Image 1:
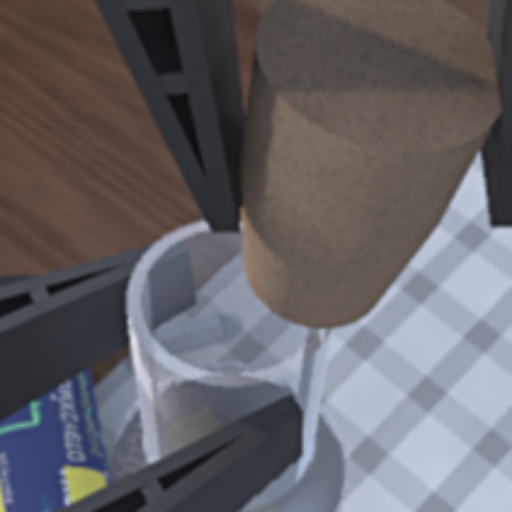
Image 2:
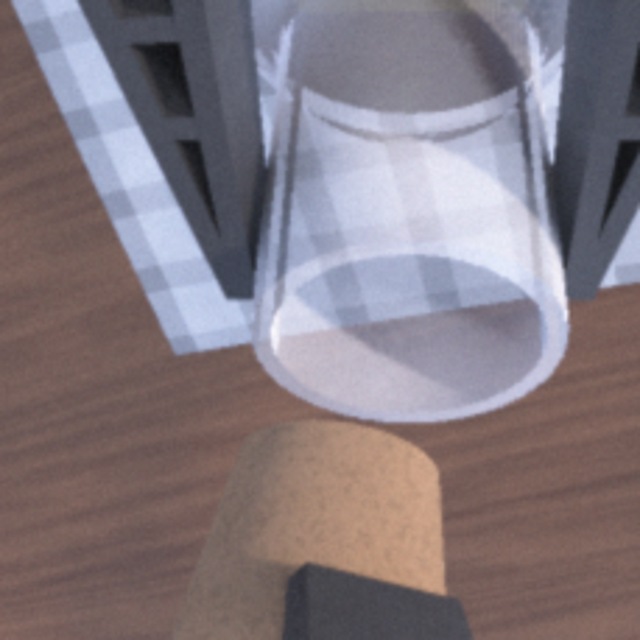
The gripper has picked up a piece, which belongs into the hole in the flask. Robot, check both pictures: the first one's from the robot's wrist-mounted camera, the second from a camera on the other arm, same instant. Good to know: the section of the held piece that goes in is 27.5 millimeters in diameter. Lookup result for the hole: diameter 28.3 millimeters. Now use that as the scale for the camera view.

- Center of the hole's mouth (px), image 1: [231, 296]
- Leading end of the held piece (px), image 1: [316, 266]
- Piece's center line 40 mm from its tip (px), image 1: [379, 68]
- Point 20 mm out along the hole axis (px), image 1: [234, 208]
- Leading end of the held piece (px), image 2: [338, 468]
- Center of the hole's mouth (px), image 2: [409, 341]
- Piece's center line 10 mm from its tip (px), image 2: [325, 556]
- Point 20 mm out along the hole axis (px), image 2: [409, 518]
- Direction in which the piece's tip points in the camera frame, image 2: [0.11, -0.89, 0.45]
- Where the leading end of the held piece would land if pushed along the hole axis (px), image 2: [341, 392]
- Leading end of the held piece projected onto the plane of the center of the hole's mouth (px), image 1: [310, 305]
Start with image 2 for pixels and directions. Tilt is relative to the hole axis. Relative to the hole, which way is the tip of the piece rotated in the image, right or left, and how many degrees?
Right, 6 degrees
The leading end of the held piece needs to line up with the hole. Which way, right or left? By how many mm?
Right, 7.1 mm
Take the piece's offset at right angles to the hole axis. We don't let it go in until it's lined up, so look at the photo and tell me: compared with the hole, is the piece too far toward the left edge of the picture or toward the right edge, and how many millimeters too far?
Toward the left edge, 7.1 mm
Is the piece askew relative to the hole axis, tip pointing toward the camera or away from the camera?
Toward
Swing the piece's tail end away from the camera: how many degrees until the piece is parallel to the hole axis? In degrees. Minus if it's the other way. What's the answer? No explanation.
-2
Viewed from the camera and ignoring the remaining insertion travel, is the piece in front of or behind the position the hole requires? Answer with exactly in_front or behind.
behind
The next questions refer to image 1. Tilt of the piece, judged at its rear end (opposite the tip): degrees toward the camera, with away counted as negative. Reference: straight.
4°
